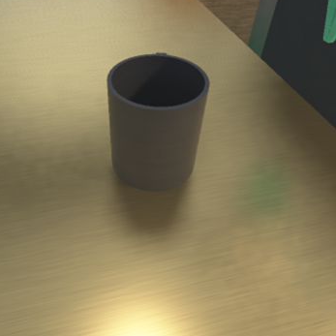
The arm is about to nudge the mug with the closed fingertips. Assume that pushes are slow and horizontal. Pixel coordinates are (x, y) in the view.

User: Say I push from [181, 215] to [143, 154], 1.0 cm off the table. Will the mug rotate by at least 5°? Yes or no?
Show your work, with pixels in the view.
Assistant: In the view, it goes mostly up.
The center of mass is at [155, 124]. Projected to the push's height, it's at [153, 146].
The push's line passes left of the center of mass.
Pushing up, left of the center of mass, turns it clockwise.
Answer: Yes
